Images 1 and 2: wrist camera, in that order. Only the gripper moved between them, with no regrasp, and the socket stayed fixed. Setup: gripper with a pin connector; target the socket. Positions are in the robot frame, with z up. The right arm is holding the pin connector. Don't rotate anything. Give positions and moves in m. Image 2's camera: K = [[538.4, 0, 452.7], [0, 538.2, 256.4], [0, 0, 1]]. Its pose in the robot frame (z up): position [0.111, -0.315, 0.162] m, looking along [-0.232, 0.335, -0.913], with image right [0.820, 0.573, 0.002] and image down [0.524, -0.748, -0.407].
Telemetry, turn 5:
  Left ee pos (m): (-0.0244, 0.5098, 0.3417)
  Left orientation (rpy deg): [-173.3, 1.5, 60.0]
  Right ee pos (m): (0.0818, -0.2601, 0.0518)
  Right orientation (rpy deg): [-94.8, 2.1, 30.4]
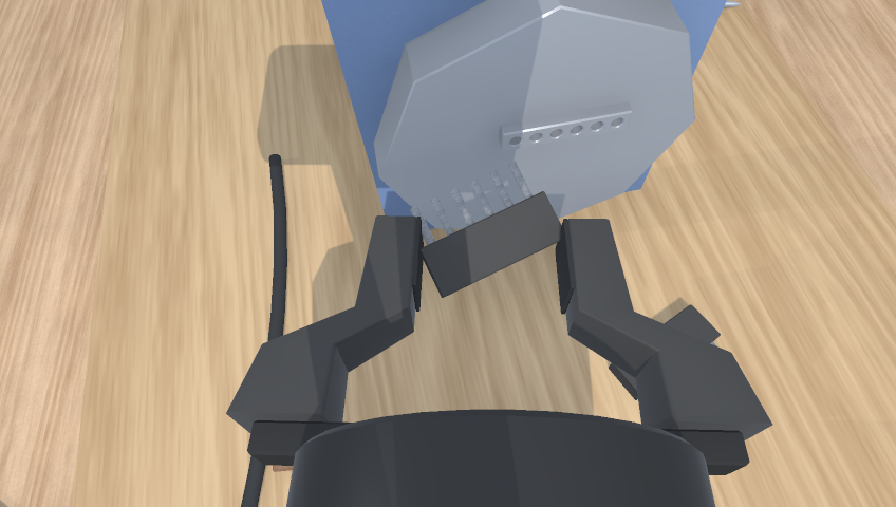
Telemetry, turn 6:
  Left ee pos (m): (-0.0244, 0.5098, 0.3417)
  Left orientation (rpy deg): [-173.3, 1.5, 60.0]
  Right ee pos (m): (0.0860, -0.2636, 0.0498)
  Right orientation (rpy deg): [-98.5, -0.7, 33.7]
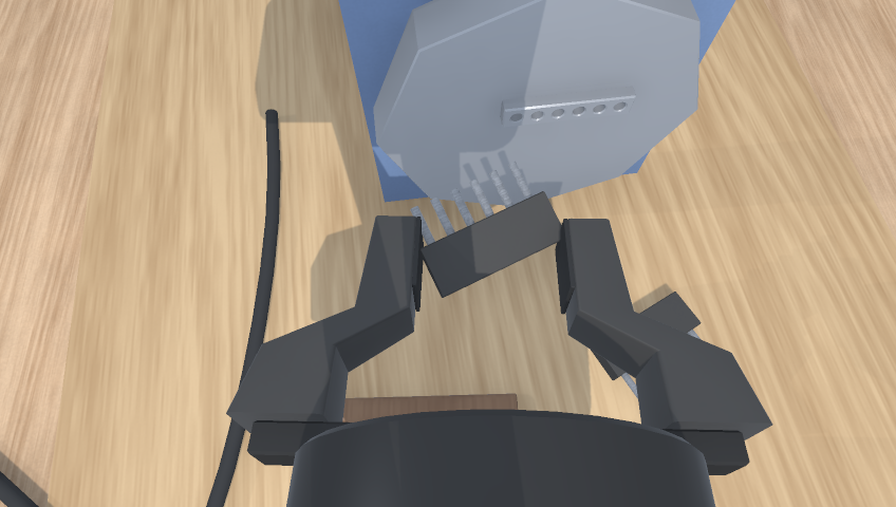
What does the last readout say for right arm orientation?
[-98.5, -0.7, 33.7]
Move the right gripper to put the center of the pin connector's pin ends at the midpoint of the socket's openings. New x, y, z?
(0.0962, -0.2339, 0.0530)
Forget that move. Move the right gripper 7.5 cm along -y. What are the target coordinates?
(0.0860, -0.3386, 0.0498)
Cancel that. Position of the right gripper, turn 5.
(0.0818, -0.2601, 0.0518)
